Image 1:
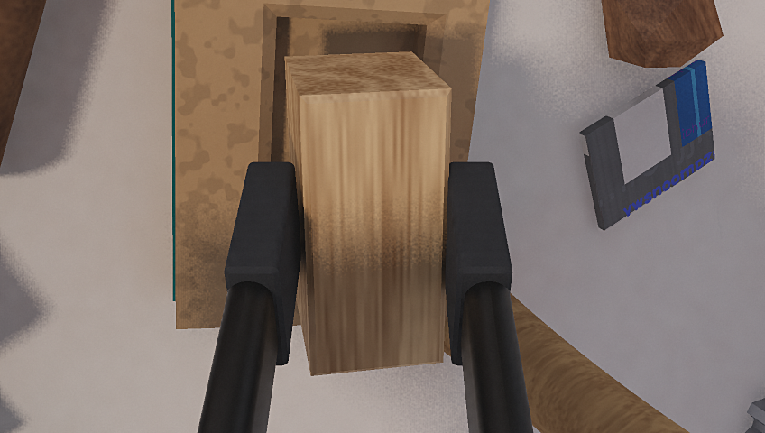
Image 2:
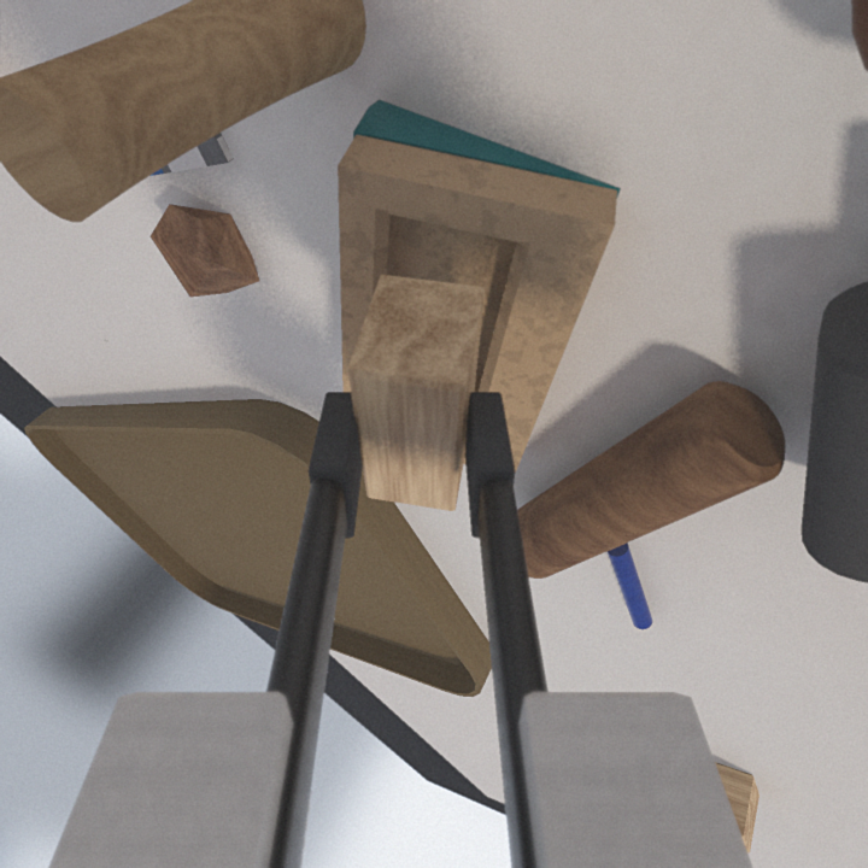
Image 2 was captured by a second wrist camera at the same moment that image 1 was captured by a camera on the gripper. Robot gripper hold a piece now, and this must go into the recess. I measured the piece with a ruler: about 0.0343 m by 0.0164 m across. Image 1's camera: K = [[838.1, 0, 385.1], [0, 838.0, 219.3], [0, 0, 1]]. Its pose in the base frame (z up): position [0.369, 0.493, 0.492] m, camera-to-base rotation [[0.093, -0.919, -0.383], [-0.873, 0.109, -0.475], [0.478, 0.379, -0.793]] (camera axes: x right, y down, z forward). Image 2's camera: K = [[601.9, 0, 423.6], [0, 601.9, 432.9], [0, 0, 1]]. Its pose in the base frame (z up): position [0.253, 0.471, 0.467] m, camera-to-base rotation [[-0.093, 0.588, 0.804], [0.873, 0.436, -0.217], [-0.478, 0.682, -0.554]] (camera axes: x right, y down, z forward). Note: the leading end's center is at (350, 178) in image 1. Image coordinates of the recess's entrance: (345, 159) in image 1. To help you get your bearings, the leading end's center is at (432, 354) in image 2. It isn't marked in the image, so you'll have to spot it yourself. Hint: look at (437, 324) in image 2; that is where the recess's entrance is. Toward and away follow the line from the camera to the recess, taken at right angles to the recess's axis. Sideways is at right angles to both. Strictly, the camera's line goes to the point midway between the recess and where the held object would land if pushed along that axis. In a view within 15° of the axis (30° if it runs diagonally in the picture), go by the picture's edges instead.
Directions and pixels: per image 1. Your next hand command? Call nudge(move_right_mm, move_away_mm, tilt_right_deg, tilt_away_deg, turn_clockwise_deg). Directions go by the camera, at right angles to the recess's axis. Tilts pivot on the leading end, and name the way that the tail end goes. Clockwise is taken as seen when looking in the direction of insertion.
nudge(0.6, 0.4, 2, 2, 5)
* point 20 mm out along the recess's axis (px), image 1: (374, 213)
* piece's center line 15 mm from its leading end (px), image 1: (368, 220)
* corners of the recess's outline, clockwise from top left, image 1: (278, 19), (430, 27), (402, 279), (266, 281)
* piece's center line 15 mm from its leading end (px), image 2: (415, 420)
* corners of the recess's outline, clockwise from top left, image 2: (386, 221), (515, 249), (475, 403), (378, 380)
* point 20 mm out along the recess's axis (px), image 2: (411, 404)
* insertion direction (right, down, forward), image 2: [0.22, -0.77, 0.59]
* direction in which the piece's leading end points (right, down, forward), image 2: [0.18, -0.79, 0.58]
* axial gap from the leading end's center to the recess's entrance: 7.8 mm
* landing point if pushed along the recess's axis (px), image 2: (441, 325)
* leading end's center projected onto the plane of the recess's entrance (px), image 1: (340, 159)
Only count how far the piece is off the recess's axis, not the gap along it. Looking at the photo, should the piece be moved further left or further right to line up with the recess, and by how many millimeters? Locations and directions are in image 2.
Further left, 0.7 mm
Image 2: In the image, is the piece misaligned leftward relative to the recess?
No
